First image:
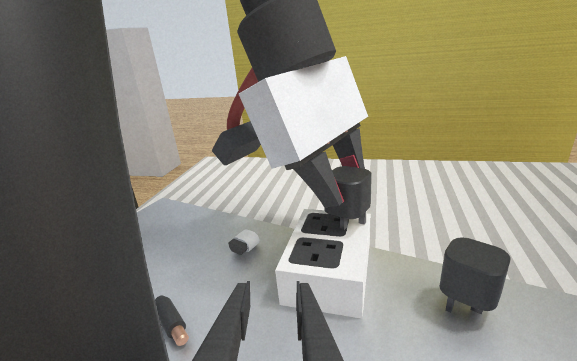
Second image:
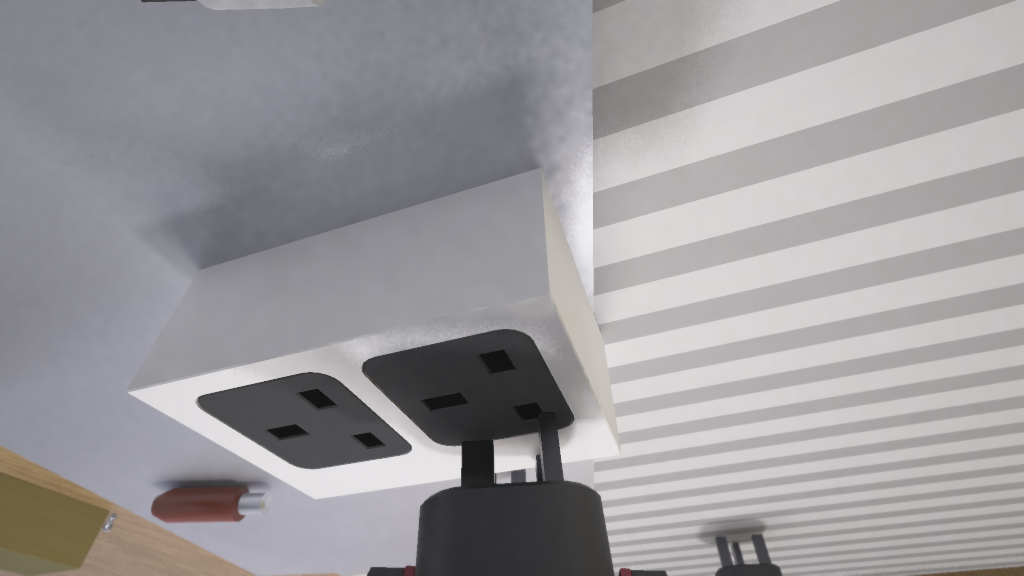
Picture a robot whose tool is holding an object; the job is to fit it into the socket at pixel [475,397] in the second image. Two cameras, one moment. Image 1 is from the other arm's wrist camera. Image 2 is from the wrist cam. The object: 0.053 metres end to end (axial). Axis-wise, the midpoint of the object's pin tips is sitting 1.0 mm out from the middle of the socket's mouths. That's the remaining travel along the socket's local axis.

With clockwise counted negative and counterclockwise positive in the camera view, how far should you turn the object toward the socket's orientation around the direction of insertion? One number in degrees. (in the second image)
+19°
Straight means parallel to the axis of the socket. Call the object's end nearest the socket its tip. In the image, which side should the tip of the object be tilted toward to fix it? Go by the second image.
Right
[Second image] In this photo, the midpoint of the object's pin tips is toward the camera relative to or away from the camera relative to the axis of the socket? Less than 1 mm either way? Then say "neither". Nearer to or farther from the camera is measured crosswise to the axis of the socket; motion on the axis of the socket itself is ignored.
Away
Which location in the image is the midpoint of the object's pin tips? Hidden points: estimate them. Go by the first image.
(347, 224)
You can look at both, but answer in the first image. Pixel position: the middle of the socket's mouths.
(325, 223)
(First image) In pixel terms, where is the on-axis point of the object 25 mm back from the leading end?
(347, 201)
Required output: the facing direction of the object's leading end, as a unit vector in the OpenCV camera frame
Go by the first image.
[0.07, 0.93, 0.37]
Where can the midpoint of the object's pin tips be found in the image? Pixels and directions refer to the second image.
(507, 441)
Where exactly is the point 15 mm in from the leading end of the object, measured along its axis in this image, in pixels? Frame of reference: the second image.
(510, 501)
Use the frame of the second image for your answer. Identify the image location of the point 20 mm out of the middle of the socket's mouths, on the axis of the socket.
(470, 485)
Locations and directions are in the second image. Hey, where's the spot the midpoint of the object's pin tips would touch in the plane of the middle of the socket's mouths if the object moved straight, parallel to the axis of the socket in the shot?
(507, 437)
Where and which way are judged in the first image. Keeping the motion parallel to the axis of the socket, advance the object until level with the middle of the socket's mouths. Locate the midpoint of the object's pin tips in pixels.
(347, 225)
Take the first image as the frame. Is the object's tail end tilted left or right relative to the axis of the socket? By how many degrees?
0 degrees
